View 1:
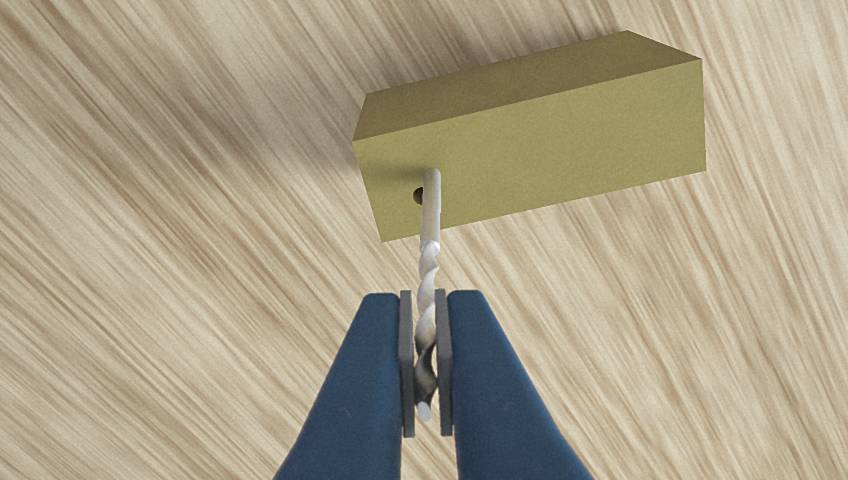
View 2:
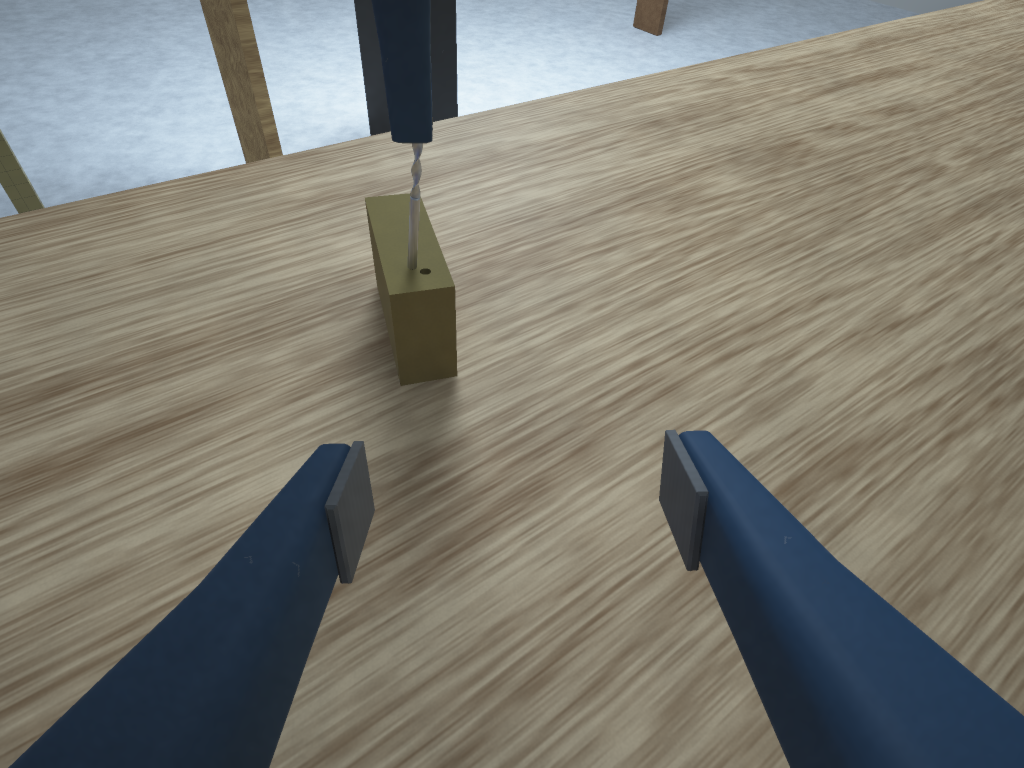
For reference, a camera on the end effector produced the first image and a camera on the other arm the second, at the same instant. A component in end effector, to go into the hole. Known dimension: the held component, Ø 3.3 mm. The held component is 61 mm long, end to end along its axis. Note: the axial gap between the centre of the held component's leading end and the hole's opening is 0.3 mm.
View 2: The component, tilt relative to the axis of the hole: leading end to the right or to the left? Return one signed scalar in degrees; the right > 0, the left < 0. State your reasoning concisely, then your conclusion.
Leading end at (412, 267)
30 mm back along its center line: (415, 189)
If it were straight, that would be at (405, 186)
The difference has a component of 10.2 px to the right
At about 3.25 px/mm, that's 10.2 / 3.25 = 3.1 mm
Its tail end leans asin(3.1 / 30) = 6° that way, so its leading end points to the left
So: -6
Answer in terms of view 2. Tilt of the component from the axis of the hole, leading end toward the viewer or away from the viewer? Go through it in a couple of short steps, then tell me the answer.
If it were straight, the component would be seen about 56° from end-on
It's seen about 53° from end-on
Its tail end leans 56 - 53 = 3° toward the viewer, so its leading end points away from the viewer
So: Away
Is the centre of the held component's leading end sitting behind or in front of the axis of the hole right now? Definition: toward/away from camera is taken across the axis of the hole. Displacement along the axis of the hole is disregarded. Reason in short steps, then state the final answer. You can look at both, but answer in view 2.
View 2: leading end at (412, 267), hole at (425, 271)
View 1: leading end at (432, 174), hole at (422, 195)
Let g be the gap along the axis, d the offset away from view 2's camera, and s the offset to the right in view 2
s ≈ -4.5 mm
In view 2 it looks 1.6 mm out along the axis: 0.82 g + 0.57 d + 0.01 s = 1.6
In view 1 it looks 2.1 mm across the axis (right is positive): 1.0 d + 0.05 s = 2.1
Solving: g = 0.4 mm, d = 2.3 mm
So: Behind
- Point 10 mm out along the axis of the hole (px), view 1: (423, 215)
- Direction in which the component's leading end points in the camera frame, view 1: [0.03, -0.53, 0.85]
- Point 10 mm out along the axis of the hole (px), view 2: (423, 246)
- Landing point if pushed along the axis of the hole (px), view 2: (412, 268)
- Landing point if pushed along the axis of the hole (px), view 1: (432, 173)
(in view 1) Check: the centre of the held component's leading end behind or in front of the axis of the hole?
In front
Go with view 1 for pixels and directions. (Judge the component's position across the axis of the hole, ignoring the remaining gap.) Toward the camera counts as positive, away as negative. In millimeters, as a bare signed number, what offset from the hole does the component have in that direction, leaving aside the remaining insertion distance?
4.5
